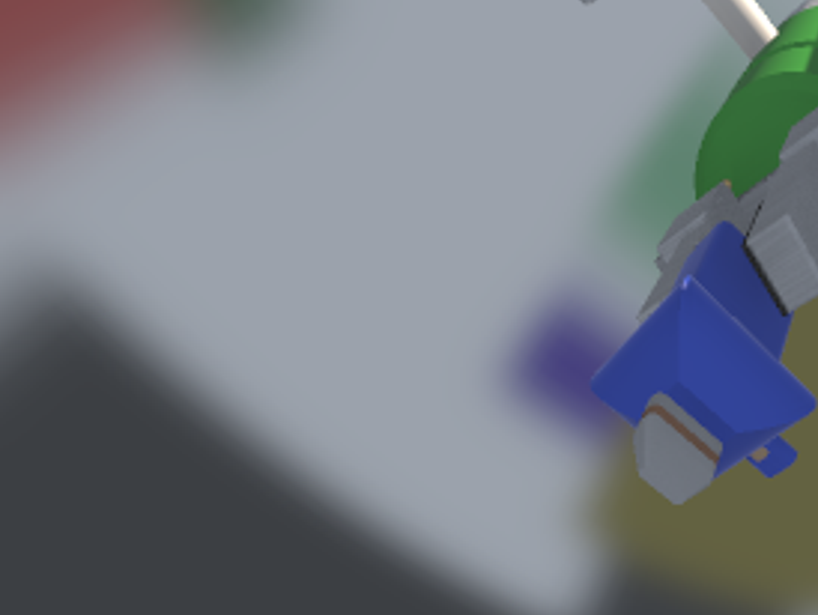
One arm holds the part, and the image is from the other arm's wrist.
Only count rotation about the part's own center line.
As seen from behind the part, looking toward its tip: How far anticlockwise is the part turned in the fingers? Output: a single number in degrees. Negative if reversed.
-12
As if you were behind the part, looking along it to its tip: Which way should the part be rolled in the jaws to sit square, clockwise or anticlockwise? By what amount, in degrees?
12 degrees anticlockwise
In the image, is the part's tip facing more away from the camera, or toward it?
Toward
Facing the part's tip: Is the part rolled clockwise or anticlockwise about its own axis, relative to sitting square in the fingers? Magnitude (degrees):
12 degrees anticlockwise
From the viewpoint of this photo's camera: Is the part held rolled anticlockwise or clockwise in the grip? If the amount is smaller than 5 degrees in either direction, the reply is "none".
Anticlockwise
